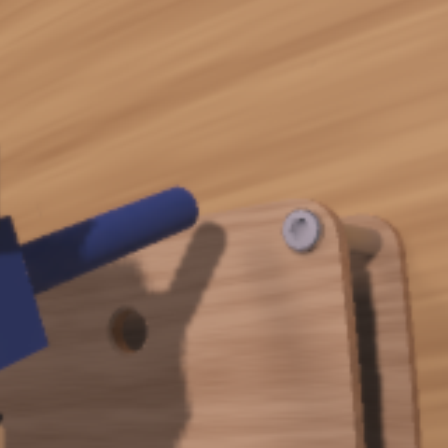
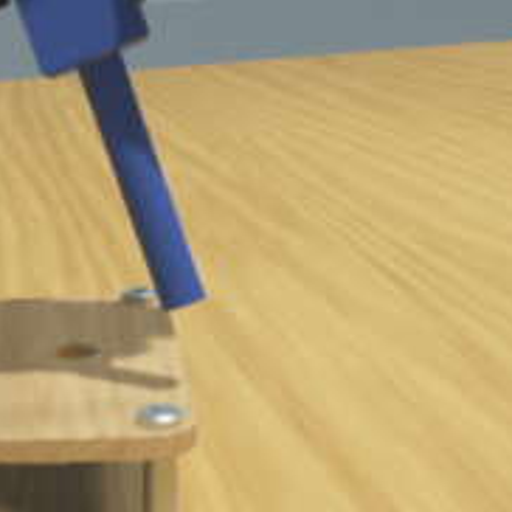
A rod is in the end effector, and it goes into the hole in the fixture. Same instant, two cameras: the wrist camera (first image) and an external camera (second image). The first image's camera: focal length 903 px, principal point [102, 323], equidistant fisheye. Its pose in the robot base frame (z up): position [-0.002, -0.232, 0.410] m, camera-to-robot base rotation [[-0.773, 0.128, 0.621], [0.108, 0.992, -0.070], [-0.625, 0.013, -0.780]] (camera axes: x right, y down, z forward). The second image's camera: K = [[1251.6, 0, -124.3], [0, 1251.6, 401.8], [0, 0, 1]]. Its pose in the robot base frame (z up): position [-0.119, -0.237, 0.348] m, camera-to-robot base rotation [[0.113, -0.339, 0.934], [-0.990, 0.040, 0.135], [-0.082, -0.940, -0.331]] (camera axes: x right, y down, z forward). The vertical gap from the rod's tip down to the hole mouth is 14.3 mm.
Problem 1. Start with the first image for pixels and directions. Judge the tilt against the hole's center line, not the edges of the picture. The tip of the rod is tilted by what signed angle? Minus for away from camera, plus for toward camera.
+4°

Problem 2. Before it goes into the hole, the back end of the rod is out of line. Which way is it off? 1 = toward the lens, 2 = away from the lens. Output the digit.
2

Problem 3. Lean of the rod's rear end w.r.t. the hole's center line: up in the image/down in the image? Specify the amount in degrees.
19° down

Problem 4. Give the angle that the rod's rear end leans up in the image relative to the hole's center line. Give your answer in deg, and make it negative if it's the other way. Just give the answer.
-19

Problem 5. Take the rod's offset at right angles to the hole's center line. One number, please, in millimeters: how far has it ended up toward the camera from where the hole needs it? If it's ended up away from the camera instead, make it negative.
+19.8 mm

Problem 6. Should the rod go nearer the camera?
No
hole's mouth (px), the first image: [127, 331]
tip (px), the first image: [180, 208]
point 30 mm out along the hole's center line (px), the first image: [10, 335]
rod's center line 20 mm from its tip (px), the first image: [94, 242]
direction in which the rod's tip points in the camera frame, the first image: [0.66, -0.33, 0.68]
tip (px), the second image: [183, 303]
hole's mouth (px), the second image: [73, 350]
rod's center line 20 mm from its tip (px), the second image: [140, 181]
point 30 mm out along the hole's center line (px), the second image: [67, 182]
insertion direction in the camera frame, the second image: [0.08, 0.94, 0.33]
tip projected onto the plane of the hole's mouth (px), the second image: [184, 390]
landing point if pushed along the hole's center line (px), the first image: [227, 216]
